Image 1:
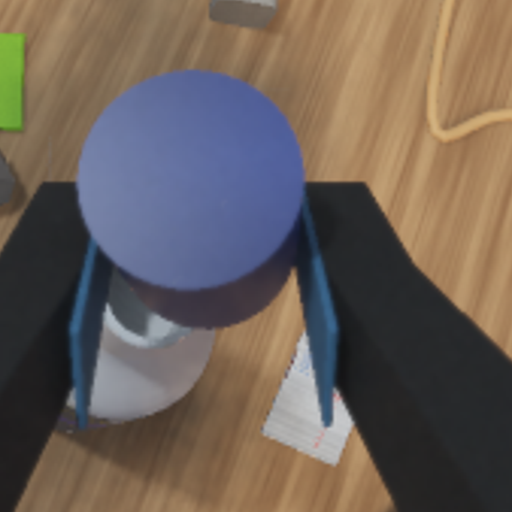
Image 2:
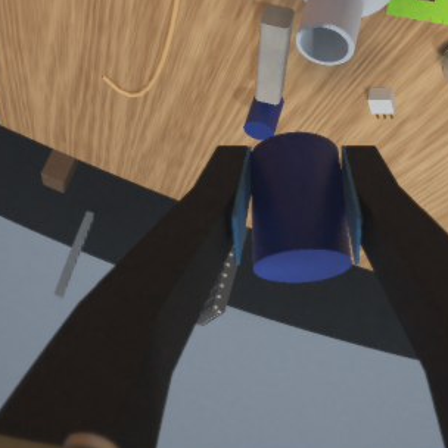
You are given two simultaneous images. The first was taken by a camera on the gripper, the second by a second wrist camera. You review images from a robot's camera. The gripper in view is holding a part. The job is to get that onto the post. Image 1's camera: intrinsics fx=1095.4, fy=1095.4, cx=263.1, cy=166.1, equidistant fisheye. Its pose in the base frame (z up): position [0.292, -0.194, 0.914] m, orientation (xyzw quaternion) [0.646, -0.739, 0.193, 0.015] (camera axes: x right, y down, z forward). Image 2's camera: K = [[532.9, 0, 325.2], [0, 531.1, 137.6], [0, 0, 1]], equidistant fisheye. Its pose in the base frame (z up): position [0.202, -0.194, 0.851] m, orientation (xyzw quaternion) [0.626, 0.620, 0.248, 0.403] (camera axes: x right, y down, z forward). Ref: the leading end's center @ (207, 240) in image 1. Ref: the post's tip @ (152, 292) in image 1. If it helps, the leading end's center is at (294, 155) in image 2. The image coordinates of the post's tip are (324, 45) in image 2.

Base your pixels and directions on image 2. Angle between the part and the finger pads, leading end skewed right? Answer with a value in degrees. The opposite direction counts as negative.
-3
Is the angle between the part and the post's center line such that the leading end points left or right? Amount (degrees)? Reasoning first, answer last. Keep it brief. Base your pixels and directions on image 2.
Leading end at (294, 155)
30 mm back along its center line: (302, 263)
If it were straight, that would be at (266, 261)
The difference has a component of 35.3 px right
At about 4.25 px/mm, that's 35.3 / 4.25 = 8.3 mm
Its back end leans asin(8.3 / 30) = 16° that way, so its leading end points left
So: left, 16°
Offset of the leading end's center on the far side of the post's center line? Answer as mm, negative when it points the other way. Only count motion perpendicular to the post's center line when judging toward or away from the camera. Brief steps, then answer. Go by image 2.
Image 2: leading end at (294, 155), post at (324, 45)
Image 1: leading end at (207, 240), post at (152, 292)
Let g be the gap along the axis, d the offset away from image 2's camera, and s the offset to the right in image 2
s ≈ 0.0 mm
In image 2 it looks 29.8 mm out along the axis: 0.73 g + 0.68 d = 29.8
In image 1 it looks -0.3 mm across the axis (down is positive): -0.63 d - 0.78 s = -0.3
Solving: g = 40.4 mm, d = 0.5 mm
So: 0.5
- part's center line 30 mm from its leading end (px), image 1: (190, 178)
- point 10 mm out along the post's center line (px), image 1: (163, 282)
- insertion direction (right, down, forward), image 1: [-0.27, 0.26, 0.93]
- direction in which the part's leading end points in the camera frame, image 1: [0.01, 0.28, 0.96]
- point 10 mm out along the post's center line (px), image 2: (317, 69)
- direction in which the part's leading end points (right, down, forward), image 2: [-0.09, -0.83, 0.54]
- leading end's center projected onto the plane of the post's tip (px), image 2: (324, 46)
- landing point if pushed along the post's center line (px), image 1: (152, 290)
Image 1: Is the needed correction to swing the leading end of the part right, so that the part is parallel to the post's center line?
no
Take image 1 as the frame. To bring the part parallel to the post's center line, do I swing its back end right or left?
right
